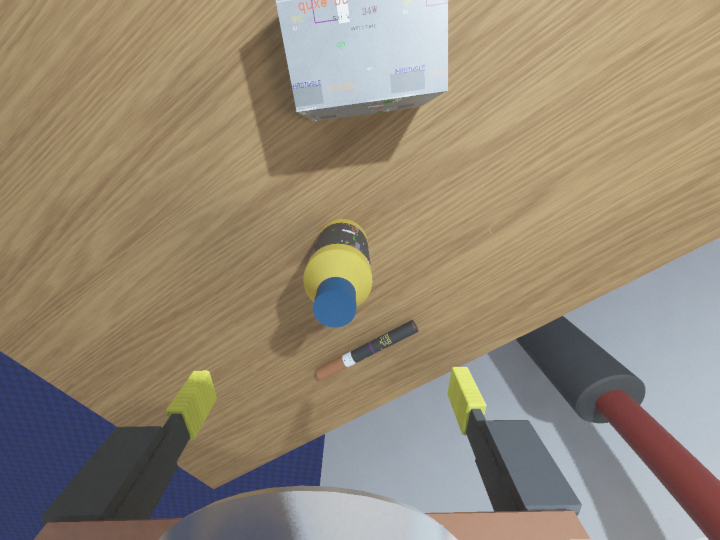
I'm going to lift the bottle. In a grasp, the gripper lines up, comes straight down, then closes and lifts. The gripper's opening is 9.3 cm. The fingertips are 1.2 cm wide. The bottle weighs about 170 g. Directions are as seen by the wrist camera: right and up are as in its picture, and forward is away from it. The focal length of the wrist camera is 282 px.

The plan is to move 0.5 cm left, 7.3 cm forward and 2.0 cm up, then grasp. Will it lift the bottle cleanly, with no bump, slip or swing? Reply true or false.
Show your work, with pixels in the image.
Open fingertips: [264, 308] and [406, 306]
Their height above the table: 12.9 cm
Way in: clear.
The fingers overlap it by 0.4 cm from their tips.
Width at the pads: 2.7 cm
Once gripped, the pads press on it head-on.
Weight: about 170 g
Center of mass: [340, 263], 0.1 cm horizontally from the middle of where it's gripped
The pads can hold that.
Answer: true

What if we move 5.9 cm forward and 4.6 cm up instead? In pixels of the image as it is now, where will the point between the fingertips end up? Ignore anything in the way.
[341, 267]

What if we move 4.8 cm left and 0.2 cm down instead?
[209, 388]

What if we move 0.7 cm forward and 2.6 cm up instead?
[333, 314]

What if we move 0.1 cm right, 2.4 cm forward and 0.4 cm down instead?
[338, 370]
